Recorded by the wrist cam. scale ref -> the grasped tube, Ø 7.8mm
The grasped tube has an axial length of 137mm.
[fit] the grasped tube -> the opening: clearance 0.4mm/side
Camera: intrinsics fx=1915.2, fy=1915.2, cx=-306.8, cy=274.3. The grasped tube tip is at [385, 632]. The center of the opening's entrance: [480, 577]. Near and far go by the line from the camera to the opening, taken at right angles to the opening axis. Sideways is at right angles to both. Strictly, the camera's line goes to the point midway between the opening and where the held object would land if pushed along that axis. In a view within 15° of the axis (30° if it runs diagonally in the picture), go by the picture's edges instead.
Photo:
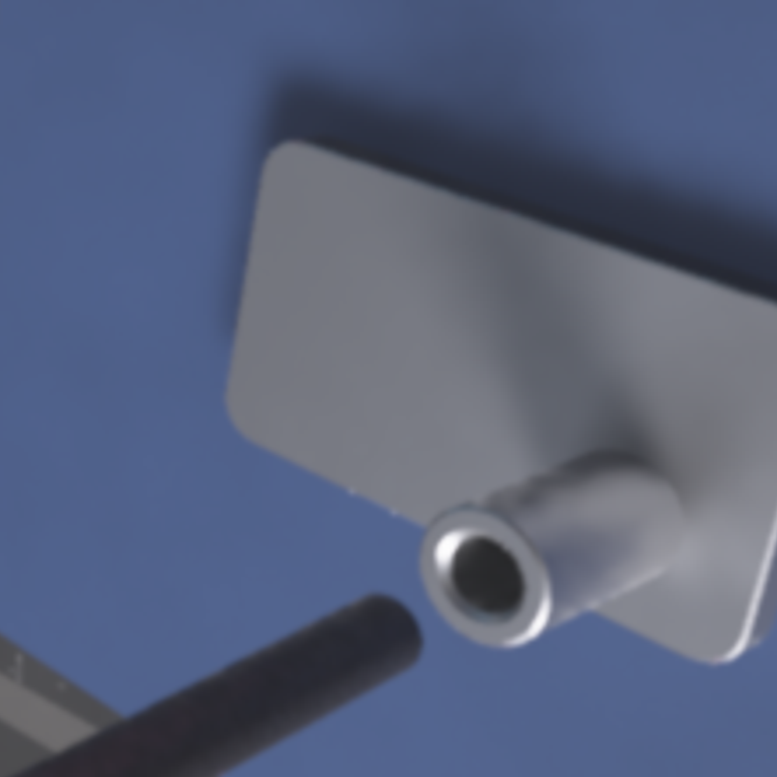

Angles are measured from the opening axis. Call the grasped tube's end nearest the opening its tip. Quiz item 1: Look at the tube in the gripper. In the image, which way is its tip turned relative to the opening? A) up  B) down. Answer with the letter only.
A
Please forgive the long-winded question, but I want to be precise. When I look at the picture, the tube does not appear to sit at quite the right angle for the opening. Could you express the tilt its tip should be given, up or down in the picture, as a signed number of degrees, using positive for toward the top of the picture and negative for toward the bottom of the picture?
-2°
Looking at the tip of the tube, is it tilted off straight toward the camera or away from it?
Away
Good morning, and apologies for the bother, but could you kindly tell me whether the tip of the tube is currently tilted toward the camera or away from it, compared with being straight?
Away
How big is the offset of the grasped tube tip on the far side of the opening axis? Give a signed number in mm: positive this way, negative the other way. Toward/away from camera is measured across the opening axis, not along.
-6.8
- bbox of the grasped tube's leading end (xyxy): [348, 593, 422, 672]
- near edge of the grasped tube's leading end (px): [415, 618]
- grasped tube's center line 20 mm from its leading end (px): [261, 699]
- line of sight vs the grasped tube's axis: 37°
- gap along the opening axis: 24.9 mm
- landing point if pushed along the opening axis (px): [535, 564]
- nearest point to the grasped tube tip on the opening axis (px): [330, 644]
